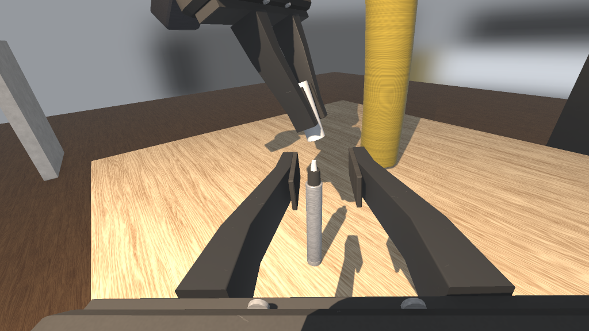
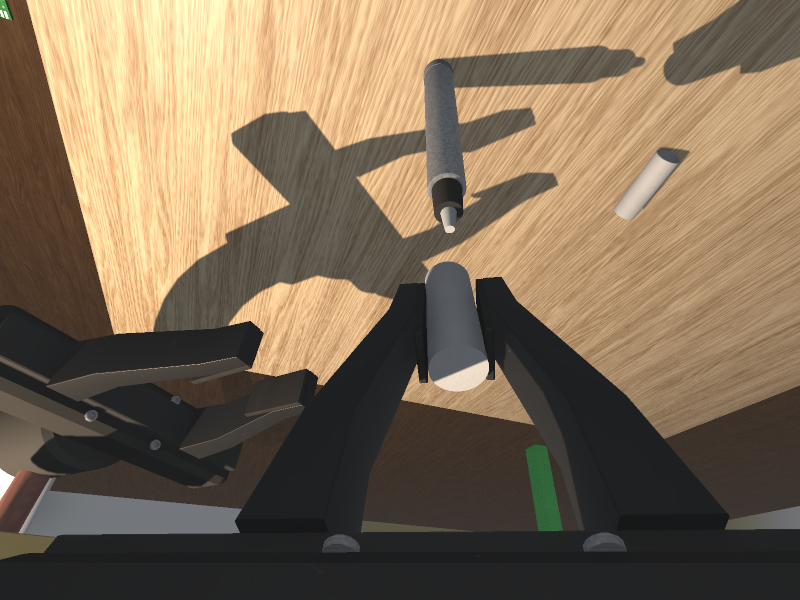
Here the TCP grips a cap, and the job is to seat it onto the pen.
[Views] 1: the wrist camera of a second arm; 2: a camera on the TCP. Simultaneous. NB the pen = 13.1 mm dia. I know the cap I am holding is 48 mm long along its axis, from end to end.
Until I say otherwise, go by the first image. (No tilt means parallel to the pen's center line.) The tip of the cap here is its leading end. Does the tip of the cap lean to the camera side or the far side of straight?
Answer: It leans to the camera side, by 9°.

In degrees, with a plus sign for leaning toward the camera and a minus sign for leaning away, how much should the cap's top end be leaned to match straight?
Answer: +9°

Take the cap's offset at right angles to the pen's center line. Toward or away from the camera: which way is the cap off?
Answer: Toward the camera

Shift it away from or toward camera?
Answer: Away

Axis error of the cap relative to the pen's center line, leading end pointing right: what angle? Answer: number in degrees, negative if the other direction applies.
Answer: 18

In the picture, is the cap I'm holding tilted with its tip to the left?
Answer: No
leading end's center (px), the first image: (316, 138)
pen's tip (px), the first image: (313, 160)
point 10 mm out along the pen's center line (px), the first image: (313, 150)
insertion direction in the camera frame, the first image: [0.04, 0.89, 0.46]
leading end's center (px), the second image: (447, 281)
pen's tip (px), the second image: (449, 229)
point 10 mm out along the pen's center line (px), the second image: (451, 247)
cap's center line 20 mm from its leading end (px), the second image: (451, 311)
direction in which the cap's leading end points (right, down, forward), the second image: [0.02, -0.53, 0.85]
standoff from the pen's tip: 23.5 mm
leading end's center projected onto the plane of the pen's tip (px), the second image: (444, 236)
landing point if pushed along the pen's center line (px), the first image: (316, 162)

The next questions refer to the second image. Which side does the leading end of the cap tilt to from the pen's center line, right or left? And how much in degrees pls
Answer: 2 degrees left

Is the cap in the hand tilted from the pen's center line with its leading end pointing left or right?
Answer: left

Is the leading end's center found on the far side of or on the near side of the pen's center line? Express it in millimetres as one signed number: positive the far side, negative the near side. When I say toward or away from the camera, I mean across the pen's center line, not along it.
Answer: 3.2

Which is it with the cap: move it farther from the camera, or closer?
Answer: Move it closer to the camera, 3.2 mm.
